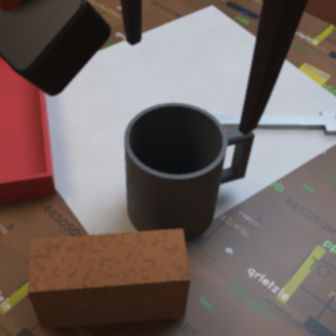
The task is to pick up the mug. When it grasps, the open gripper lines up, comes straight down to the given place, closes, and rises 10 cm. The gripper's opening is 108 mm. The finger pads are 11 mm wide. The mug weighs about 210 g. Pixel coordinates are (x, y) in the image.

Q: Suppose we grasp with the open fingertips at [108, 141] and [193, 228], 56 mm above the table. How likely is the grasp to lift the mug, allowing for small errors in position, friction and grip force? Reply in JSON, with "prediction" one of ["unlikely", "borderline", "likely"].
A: {"prediction": "borderline"}
